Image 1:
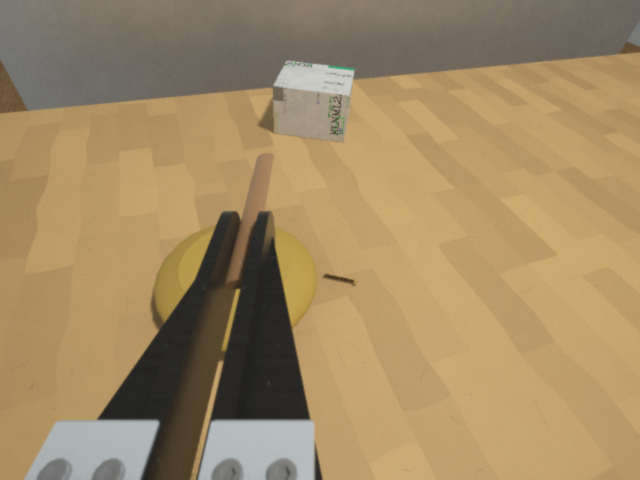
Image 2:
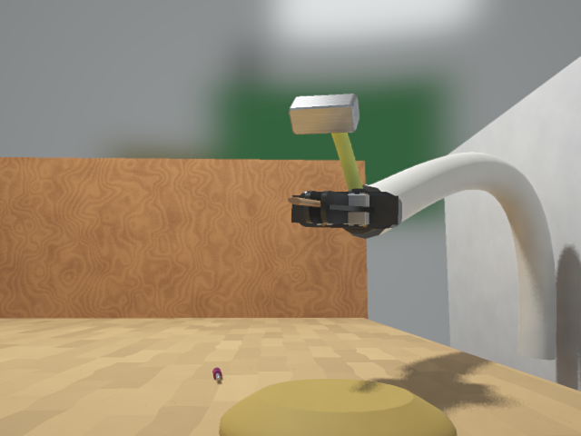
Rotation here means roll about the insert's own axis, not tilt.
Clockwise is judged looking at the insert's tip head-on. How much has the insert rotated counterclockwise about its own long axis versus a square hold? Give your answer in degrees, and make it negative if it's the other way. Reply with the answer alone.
-14
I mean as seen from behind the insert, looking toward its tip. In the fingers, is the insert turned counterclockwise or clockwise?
Counterclockwise
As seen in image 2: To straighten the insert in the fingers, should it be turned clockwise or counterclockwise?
Counterclockwise
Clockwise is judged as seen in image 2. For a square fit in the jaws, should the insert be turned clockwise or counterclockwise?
Counterclockwise
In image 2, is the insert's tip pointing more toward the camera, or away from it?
Toward
